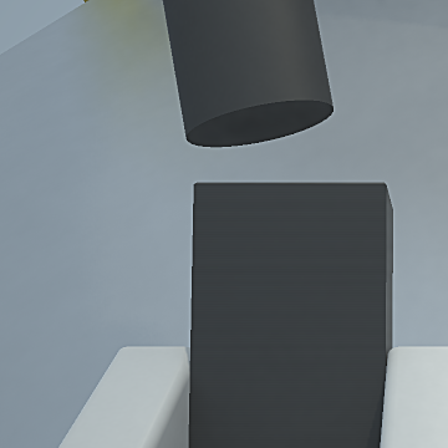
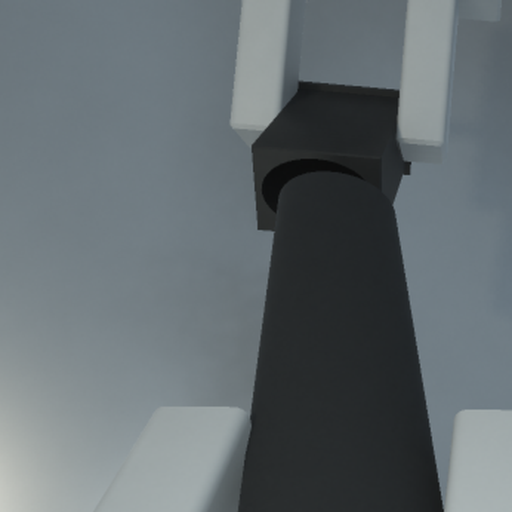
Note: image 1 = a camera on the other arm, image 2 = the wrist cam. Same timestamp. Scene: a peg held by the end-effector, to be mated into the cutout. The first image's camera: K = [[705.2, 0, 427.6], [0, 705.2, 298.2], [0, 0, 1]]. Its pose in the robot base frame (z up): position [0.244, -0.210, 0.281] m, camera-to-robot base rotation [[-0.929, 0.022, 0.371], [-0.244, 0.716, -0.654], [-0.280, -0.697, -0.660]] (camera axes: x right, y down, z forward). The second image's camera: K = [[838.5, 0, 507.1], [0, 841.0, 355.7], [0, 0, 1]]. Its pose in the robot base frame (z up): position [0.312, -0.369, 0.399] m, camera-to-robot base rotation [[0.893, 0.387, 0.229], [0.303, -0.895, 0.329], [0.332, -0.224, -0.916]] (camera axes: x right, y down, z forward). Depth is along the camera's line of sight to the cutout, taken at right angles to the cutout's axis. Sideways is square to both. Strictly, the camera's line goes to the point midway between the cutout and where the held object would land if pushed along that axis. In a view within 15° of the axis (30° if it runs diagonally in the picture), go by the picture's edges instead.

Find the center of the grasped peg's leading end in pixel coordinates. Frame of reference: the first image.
(259, 125)
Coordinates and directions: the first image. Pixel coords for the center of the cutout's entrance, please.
(302, 195)
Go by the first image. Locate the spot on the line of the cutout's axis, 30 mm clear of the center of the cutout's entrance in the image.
(304, 10)
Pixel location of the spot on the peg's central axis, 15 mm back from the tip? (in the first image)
(243, 33)
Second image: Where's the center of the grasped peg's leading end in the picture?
(338, 209)
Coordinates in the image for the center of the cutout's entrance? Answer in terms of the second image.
(317, 194)
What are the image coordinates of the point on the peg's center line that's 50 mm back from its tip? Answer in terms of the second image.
(340, 334)
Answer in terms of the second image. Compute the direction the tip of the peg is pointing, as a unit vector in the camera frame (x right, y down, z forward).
[-0.18, -0.54, 0.82]
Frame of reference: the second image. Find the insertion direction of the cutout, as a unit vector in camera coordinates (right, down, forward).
[0.01, -0.53, 0.85]
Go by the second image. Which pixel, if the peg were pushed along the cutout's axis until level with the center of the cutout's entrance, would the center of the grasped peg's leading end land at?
(347, 191)
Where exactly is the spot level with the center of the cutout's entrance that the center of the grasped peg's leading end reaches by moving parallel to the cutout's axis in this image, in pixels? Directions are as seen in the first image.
(258, 193)
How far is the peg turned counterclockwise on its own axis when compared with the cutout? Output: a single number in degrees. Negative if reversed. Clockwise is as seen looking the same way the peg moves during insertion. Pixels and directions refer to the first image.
-14
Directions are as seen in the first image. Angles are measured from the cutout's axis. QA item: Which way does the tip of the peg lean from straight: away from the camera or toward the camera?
The tip leans 3° toward the camera.
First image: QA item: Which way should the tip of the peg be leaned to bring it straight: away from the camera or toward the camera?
The tip should be leaned 3° away from the camera.
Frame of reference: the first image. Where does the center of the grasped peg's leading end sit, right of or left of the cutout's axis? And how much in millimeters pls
left, 6.6 mm
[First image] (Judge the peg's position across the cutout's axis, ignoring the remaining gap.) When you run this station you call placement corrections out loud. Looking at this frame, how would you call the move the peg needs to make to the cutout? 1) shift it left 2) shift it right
2
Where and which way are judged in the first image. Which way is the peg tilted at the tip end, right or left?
Right
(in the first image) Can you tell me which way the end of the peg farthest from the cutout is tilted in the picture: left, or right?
Left
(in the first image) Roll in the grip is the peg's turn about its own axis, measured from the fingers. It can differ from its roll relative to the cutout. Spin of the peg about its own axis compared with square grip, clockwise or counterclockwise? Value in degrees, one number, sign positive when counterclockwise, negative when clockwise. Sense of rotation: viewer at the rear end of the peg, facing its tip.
-18
